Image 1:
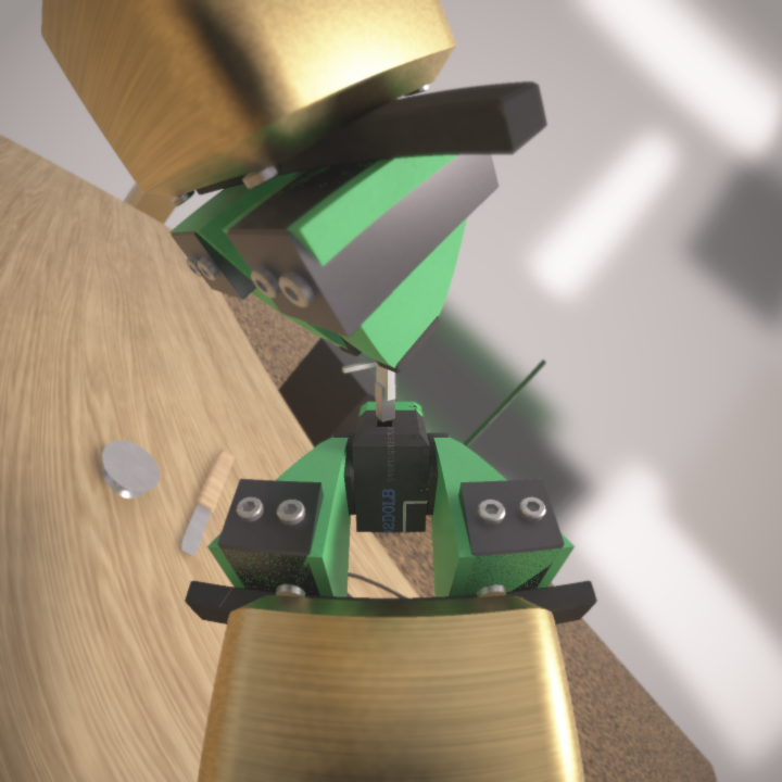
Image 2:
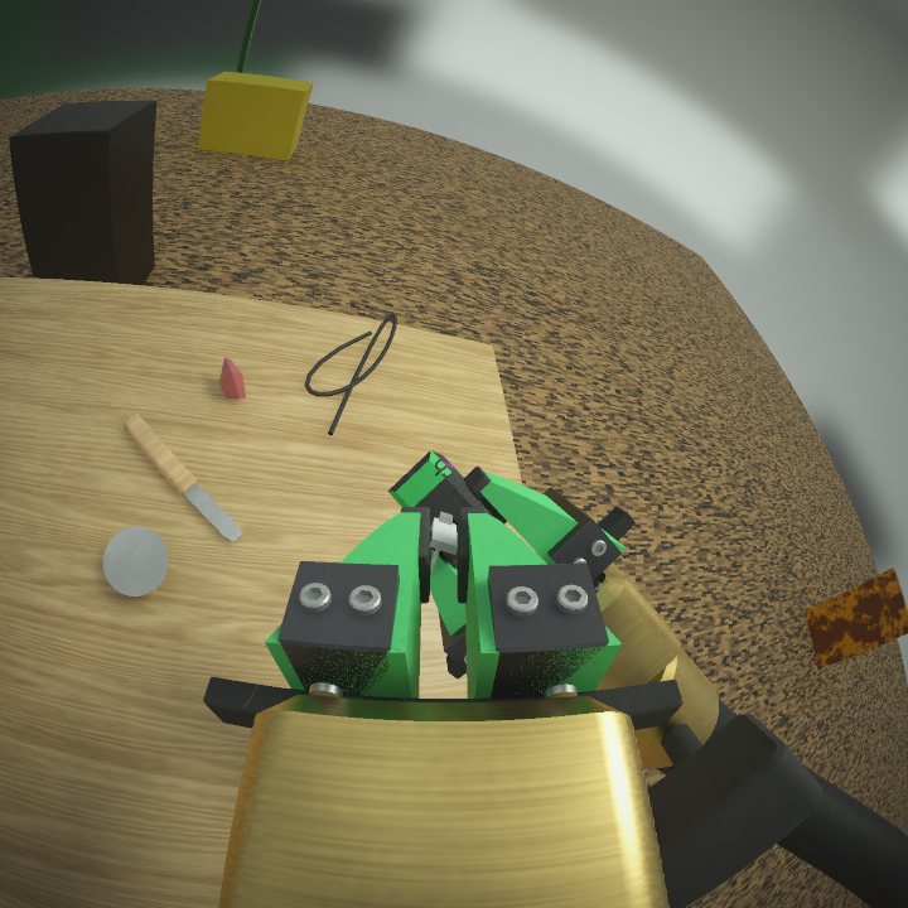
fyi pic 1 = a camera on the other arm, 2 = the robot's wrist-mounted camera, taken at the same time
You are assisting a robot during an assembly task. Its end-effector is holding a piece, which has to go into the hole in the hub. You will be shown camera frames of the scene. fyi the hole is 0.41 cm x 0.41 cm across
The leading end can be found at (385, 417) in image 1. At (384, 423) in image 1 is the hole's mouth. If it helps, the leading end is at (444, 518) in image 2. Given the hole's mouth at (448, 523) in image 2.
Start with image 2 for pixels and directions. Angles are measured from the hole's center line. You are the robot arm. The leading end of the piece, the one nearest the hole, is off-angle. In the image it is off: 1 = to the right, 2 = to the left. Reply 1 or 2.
2

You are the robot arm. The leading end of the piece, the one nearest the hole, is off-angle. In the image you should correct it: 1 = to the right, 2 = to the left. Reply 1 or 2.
1

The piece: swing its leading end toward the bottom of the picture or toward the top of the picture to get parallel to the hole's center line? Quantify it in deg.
Down, 8°

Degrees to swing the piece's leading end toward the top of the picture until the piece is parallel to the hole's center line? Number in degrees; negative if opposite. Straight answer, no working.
-8

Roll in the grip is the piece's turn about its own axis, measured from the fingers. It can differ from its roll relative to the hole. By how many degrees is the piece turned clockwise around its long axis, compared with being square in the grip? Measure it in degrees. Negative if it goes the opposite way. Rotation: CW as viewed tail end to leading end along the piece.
19

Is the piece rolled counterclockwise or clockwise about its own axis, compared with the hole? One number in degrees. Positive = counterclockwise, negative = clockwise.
27

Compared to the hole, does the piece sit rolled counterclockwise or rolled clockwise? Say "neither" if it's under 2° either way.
Counterclockwise

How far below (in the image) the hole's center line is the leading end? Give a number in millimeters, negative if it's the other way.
-1.5

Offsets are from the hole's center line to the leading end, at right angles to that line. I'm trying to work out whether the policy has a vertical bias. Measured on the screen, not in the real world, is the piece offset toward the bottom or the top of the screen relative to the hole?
Top

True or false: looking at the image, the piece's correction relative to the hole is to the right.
True

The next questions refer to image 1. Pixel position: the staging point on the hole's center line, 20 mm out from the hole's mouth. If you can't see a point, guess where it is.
(384, 347)

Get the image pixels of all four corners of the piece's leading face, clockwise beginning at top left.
(375, 415), (388, 412), (395, 418), (382, 422)

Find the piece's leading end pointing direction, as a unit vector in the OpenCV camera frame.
[0.00, 0.88, 0.47]

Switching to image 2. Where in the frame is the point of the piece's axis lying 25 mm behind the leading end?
(443, 541)

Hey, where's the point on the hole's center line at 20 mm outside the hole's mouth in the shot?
(437, 530)

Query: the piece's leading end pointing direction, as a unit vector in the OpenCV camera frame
[-0.02, -0.07, 1.00]

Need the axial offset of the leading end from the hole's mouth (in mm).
1.1 mm

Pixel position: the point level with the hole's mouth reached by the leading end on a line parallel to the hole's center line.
(444, 518)

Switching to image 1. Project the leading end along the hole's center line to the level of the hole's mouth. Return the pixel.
(385, 420)

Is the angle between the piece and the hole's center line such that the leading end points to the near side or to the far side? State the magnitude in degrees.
Far side, 11°
